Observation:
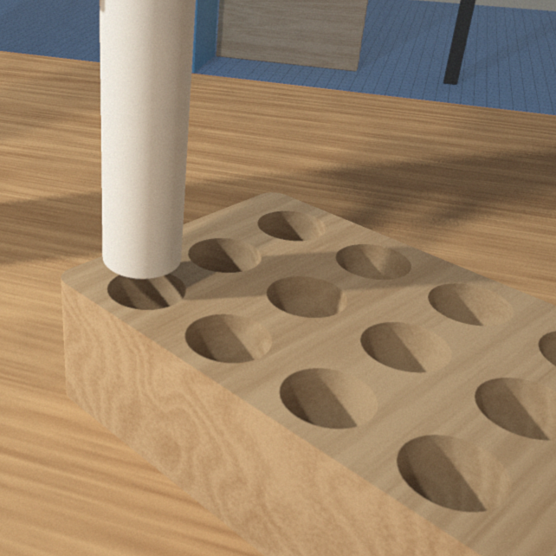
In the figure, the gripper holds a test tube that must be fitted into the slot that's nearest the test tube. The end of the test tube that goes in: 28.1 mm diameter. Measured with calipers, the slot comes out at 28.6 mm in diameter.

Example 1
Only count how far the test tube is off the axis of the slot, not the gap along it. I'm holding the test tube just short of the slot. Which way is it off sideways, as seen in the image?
Left.
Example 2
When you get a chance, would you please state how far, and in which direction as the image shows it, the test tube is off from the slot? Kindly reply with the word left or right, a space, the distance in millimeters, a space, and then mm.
left 1.9 mm
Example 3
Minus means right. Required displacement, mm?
-1.9 mm
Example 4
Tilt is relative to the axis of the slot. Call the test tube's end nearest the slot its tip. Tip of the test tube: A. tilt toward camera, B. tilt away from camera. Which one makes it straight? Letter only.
A
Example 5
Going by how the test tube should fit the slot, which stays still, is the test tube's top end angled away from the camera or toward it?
The top end is angled 4 degrees toward the camera.
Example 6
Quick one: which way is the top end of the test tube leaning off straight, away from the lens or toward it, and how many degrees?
Toward the lens, 4°
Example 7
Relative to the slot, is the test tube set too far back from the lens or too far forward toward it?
Too far back from the lens, 3.5 mm.
